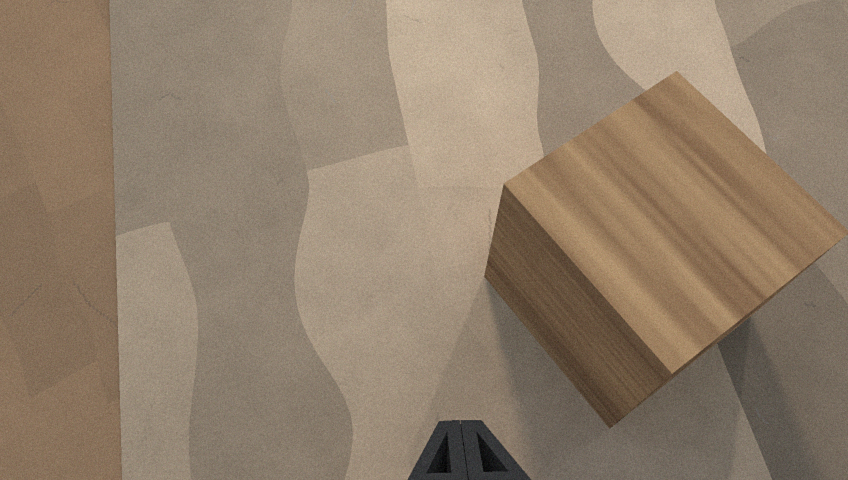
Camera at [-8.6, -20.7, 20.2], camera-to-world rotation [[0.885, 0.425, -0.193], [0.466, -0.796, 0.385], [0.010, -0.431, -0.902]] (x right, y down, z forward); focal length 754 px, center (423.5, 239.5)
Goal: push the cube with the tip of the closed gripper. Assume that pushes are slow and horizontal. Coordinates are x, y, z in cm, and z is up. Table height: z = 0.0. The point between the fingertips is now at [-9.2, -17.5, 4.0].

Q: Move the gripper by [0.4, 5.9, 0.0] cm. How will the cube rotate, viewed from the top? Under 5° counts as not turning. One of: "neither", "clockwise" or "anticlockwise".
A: clockwise

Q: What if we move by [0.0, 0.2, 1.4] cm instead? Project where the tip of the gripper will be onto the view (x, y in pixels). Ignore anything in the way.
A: [468, 415]

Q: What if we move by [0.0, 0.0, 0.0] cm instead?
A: [460, 437]
